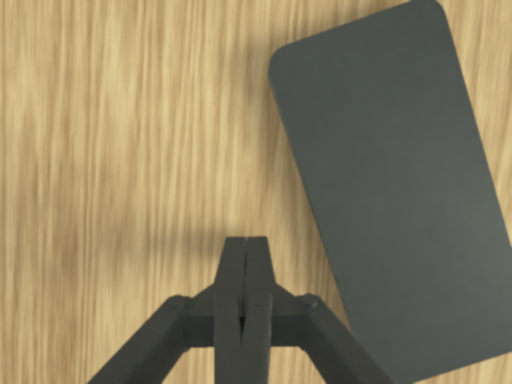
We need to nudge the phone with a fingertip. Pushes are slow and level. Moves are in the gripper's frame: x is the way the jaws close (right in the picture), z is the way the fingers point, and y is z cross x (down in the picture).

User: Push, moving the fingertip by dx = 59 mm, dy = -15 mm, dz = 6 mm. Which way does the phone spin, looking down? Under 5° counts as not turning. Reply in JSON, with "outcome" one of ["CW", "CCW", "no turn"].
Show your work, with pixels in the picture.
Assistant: The push goes from (246, 250) to (384, 210).
In the picture, it goes mostly right.
The center of mass is at (400, 202).
The push's line passes through the center of mass.
Pushing right, through the center of mass, slides it with almost no turn.
Answer: {"outcome": "no turn"}

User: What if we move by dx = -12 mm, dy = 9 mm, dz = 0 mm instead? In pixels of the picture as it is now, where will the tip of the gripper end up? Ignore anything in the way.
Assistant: (220, 265)
